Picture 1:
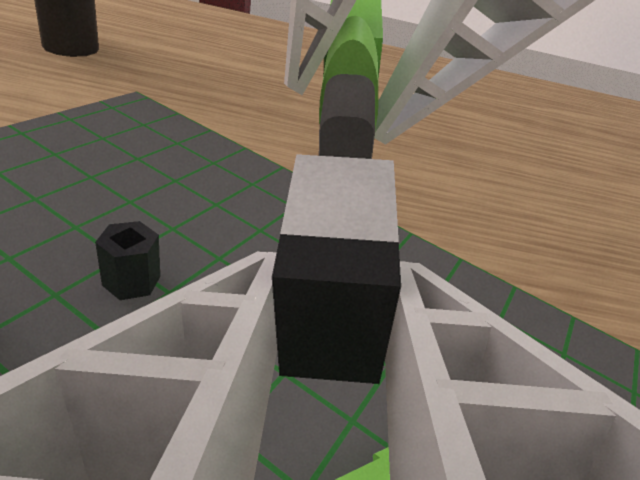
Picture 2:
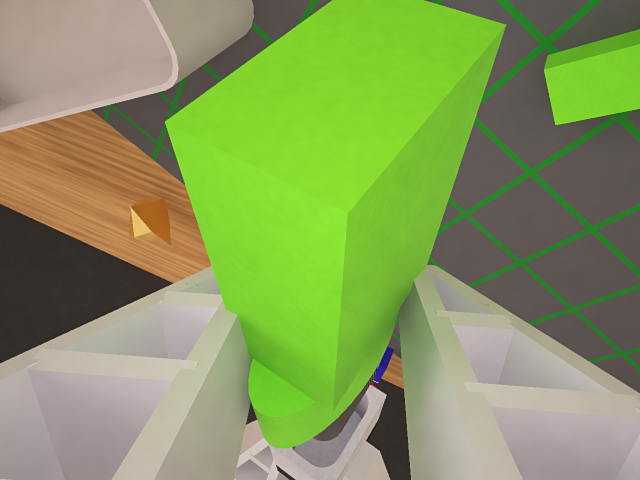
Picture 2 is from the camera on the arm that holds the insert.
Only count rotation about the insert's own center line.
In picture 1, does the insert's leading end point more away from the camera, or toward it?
toward

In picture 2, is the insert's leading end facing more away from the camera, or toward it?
away

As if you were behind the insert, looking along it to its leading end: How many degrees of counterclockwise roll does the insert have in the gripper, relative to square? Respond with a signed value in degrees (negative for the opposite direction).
-30

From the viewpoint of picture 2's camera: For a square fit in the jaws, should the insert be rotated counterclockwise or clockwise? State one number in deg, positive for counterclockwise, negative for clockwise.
30
